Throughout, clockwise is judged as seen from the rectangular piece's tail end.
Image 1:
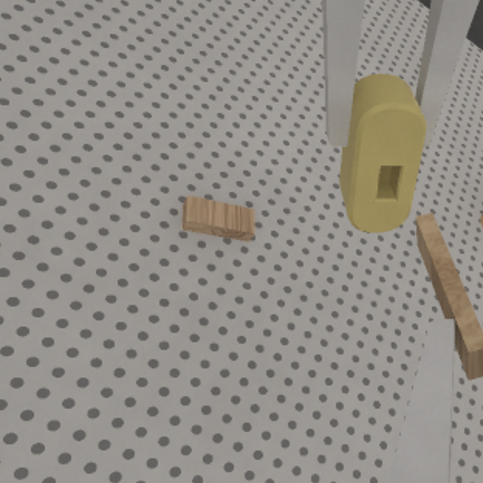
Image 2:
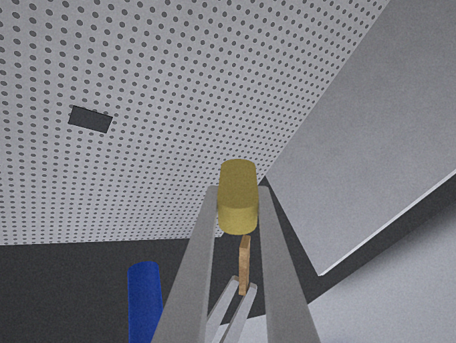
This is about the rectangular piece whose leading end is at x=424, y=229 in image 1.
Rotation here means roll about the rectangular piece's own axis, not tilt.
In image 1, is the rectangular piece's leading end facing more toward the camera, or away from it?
Away
